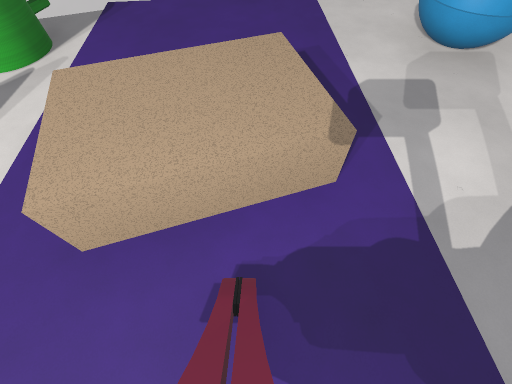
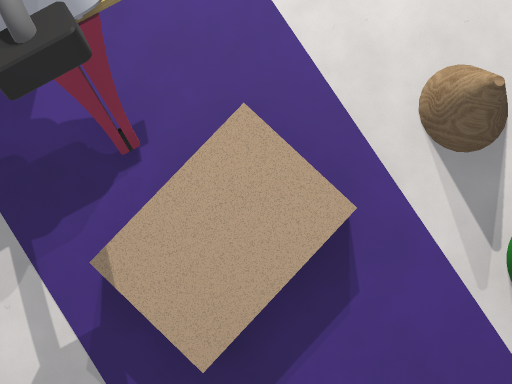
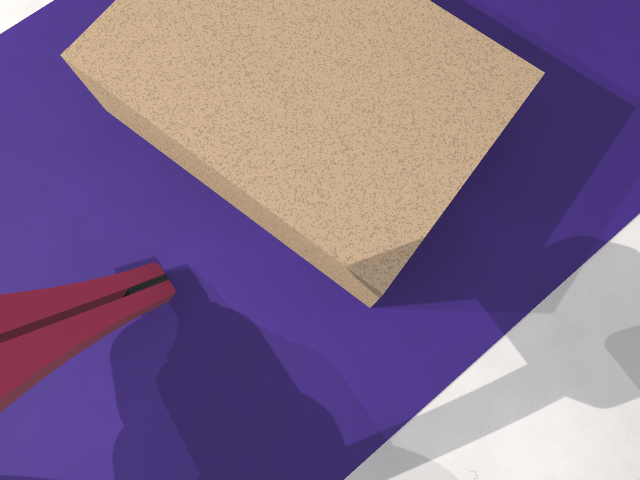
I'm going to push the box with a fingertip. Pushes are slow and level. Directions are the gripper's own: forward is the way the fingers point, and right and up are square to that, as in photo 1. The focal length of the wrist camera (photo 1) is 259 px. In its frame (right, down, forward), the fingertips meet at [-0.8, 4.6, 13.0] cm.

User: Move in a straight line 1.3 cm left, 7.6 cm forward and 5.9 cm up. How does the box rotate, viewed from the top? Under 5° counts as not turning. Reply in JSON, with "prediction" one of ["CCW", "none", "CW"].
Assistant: {"prediction": "CCW"}

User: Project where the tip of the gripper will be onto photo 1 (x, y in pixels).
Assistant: [227, 143]
